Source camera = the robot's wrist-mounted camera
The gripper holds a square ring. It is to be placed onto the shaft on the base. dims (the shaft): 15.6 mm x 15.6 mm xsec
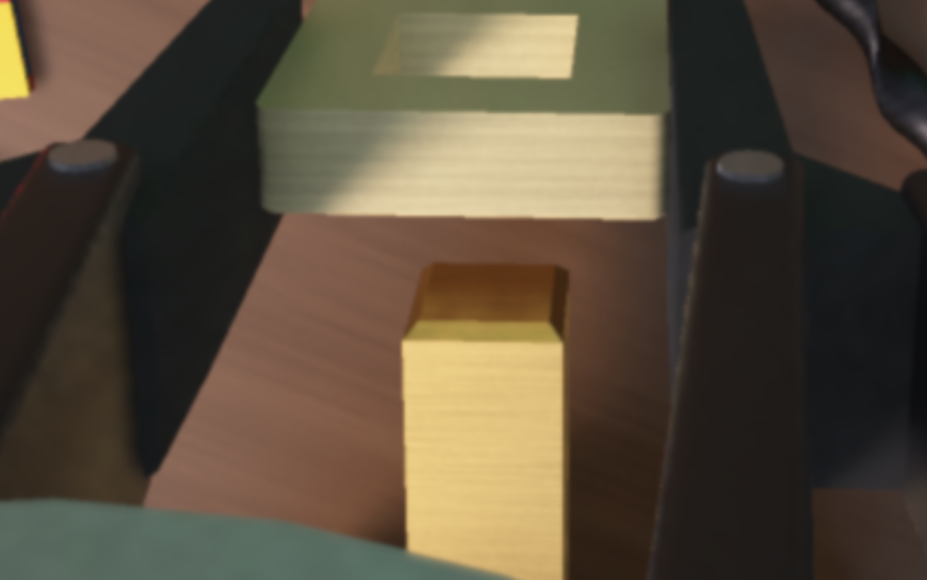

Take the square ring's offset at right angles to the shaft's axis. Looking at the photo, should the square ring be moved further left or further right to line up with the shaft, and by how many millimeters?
Further right, 0.6 mm

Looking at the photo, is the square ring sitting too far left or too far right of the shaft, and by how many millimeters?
Too far left, 0.6 mm
